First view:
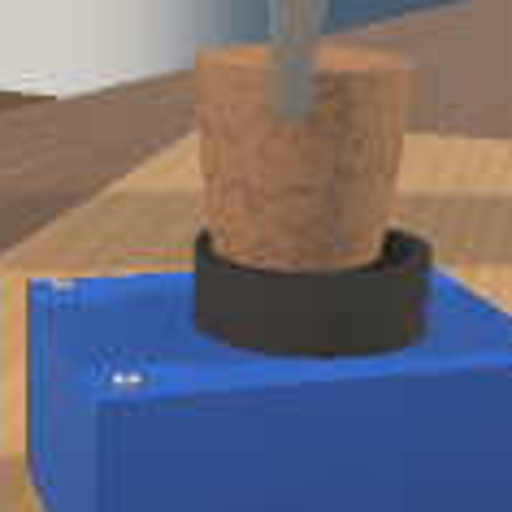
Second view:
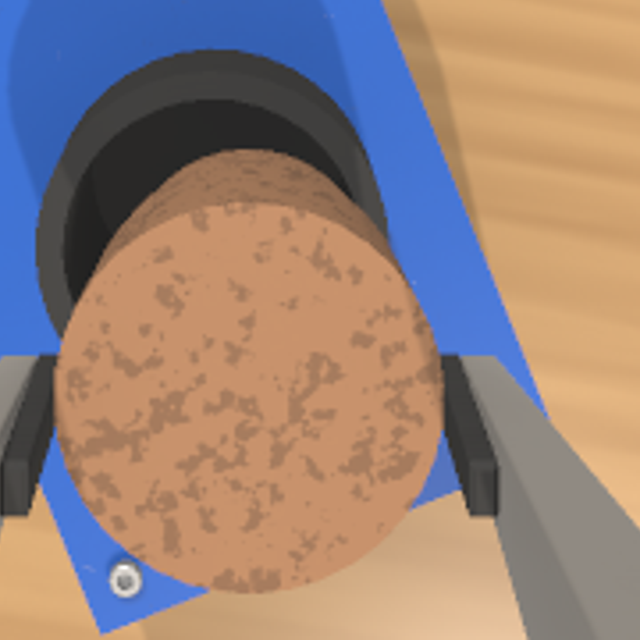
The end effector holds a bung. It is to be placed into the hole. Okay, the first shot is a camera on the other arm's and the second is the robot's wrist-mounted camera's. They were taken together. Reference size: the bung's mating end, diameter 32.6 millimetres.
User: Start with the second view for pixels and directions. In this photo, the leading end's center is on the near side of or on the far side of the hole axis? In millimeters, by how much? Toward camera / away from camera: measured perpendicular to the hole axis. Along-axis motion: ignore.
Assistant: 2.4 mm to the far side
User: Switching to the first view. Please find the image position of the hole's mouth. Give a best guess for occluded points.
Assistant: (312, 244)
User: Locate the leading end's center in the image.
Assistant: (296, 248)
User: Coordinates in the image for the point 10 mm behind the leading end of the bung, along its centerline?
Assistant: (298, 189)
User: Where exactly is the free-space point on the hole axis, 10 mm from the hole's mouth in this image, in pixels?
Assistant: (314, 186)
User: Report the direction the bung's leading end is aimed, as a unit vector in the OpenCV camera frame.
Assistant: [-0.03, 0.98, 0.21]
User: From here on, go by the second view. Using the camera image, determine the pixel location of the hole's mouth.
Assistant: (212, 248)
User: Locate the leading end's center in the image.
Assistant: (248, 272)
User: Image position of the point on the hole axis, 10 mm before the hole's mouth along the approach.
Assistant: (210, 281)
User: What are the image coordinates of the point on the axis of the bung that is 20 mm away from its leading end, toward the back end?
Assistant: (248, 345)
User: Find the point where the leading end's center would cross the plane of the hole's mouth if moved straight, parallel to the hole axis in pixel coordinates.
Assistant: (248, 271)
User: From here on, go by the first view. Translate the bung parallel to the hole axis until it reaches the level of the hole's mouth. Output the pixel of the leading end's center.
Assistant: (296, 250)
